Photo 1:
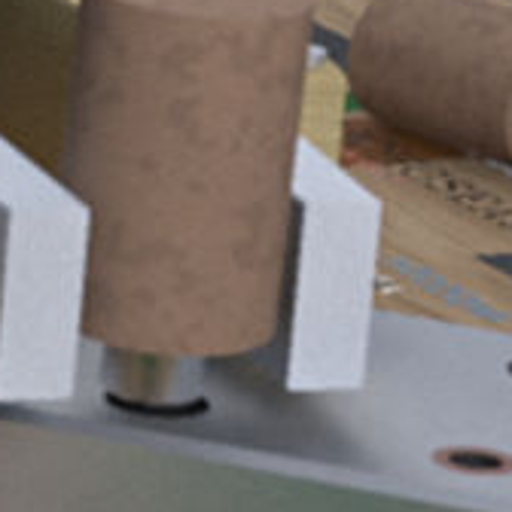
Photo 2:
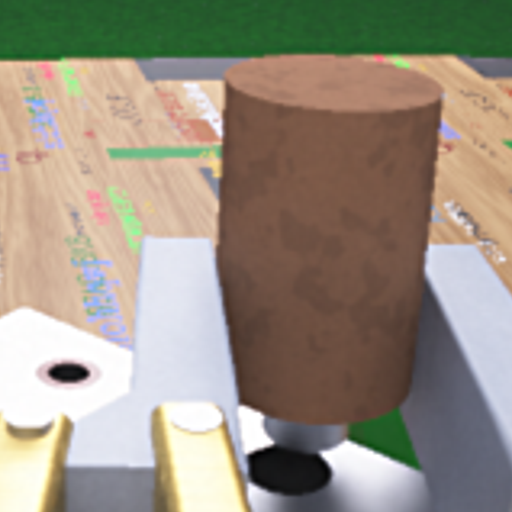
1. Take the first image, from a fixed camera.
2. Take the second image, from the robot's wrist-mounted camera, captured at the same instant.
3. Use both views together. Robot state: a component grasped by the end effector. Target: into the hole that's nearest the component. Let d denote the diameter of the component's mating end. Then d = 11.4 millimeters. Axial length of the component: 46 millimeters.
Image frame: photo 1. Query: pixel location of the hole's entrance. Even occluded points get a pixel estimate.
(157, 400)
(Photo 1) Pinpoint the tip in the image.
(150, 386)
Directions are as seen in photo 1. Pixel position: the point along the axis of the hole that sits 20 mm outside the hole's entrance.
(173, 226)
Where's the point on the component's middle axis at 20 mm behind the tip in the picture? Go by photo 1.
(171, 212)
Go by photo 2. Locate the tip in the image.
(305, 432)
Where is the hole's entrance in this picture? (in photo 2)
(286, 468)
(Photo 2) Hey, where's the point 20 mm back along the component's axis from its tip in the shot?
(318, 288)
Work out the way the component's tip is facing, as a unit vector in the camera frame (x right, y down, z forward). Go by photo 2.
[-0.01, 0.94, 0.35]
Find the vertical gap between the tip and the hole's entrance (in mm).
3.0 mm
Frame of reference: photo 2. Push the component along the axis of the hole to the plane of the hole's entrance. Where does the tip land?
(302, 452)
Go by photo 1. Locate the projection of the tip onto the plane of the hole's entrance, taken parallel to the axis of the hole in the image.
(148, 413)
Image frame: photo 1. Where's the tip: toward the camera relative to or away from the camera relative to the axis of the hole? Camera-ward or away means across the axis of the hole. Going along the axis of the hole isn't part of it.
toward
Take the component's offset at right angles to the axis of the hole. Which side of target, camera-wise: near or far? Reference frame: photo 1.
Near.
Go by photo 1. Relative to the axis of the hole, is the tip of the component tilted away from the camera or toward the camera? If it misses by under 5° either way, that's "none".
none
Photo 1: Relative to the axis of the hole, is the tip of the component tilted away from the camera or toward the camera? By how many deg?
away, 2°
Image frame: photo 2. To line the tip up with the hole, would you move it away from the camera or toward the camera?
toward
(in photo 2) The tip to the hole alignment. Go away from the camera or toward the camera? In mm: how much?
toward, 4.3 mm
